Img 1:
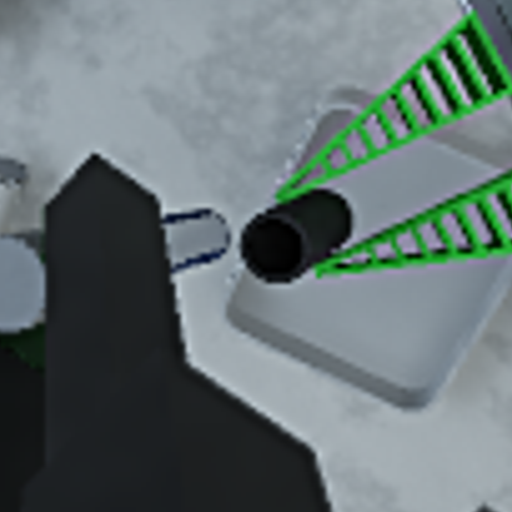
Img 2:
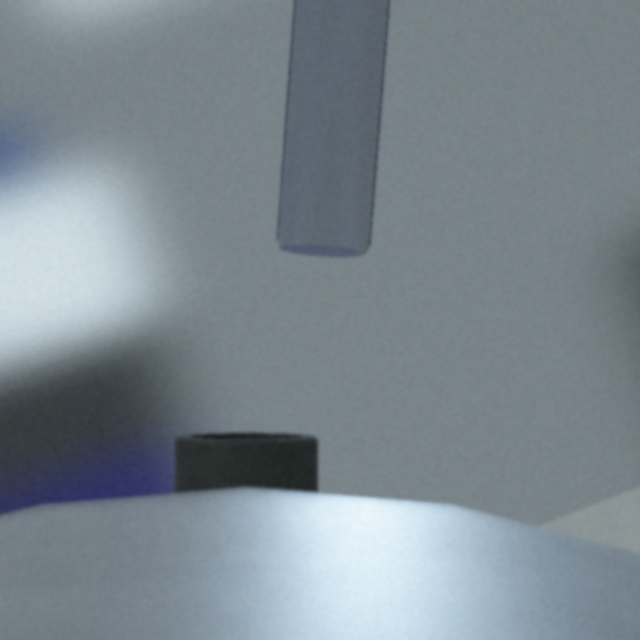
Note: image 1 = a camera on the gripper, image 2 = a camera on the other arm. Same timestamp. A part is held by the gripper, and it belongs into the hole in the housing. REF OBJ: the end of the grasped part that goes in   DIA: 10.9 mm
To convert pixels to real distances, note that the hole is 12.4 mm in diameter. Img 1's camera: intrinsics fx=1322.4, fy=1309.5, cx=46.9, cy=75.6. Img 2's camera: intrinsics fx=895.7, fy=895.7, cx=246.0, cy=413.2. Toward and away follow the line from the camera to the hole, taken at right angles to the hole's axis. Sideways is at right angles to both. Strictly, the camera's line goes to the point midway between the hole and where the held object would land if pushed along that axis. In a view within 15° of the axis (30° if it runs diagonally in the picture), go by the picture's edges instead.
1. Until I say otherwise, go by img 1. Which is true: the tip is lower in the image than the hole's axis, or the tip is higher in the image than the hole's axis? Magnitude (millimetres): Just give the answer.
Higher, 9.0 mm
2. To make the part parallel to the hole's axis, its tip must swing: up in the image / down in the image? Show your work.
Tip at [205, 235]
50 mm back along its center line: [105, 259]
If it were straight, that would be at [111, 281]
The difference has a component of 22.1 px up in the image
At about 6.07 px/mm, that's 22.1 / 6.07 = 3.6 mm
Its back end leans asin(3.6 / 50) = 4° that way, so its tip points down in the image
Answer: Up
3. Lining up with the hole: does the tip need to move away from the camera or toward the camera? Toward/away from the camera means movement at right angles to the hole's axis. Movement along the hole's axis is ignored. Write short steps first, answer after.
Img 1: tip at [205, 235], hole at [275, 247]
Img 2: tip at [322, 251], hole at [246, 436]
Let g be the gap along the axis, d the offset away from img 1's camera, and s the offset downward in img 1
s ≈ -9.0 mm
In img 1 it looks 10.3 mm out along the axis: 0.31 g + 0.95 d + 0.05 s = 10.3
In img 2 it looks 21.2 mm out along the axis: 1.0 g + 0.06 d = 21.2
Solving: g = 20.9 mm, d = 4.5 mm
Answer: Toward
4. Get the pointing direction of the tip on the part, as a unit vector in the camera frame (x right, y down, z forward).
[0.44, 0.03, 0.90]
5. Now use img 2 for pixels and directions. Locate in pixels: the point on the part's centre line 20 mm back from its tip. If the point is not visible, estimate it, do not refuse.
[336, 74]
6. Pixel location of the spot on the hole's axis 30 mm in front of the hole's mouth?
[246, 161]
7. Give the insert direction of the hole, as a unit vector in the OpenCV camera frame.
[0.00, 1.00, 0.04]
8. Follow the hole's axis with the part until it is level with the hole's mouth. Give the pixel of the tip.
[321, 433]
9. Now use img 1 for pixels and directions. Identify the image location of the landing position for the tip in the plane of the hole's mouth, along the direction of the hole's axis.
[236, 220]
